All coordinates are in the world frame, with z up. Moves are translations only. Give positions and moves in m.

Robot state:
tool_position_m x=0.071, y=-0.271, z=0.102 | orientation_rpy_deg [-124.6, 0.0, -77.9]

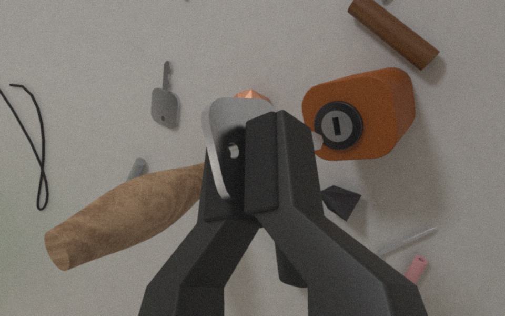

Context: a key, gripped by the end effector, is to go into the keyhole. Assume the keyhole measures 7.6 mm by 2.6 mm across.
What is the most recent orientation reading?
[-124.6, 0.0, -77.9]
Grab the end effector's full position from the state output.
x=0.071, y=-0.271, z=0.102
